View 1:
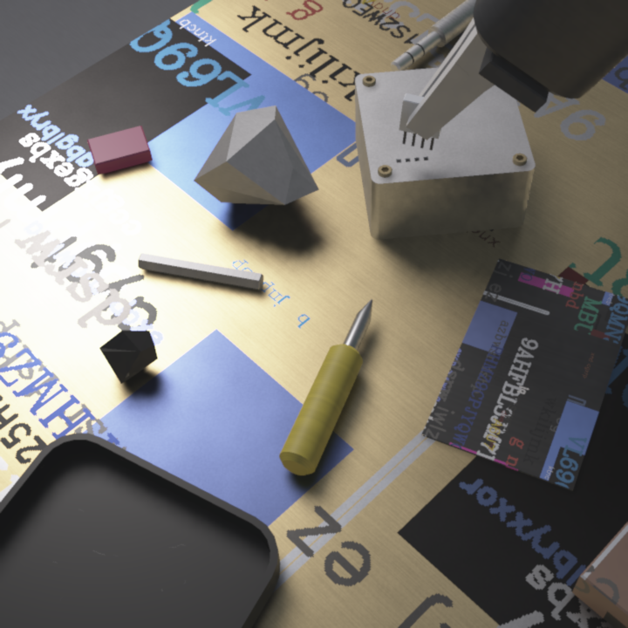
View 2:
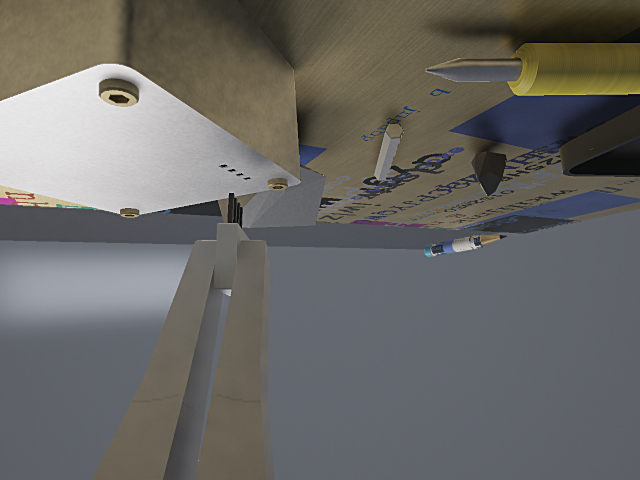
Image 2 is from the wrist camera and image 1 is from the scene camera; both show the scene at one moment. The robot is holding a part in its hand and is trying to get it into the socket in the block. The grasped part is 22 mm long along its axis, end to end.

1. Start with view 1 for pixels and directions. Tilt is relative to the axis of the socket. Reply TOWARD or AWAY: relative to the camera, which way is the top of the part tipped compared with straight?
AWAY
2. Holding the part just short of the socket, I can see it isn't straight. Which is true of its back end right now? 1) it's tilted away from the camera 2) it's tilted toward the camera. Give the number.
1
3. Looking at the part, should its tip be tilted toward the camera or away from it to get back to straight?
away
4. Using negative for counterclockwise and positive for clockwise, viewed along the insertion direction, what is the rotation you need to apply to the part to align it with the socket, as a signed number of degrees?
-21°
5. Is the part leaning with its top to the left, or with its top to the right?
Top to the right
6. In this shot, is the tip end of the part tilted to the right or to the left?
It's tilted to the left.
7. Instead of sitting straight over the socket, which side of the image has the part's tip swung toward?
Left
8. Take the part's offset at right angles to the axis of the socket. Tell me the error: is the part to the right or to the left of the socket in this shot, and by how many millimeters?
To the right, 1.5 millimeters
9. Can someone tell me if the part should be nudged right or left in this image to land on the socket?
It should be nudged left.
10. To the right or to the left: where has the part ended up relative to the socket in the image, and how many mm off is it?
To the right, 1.5 mm
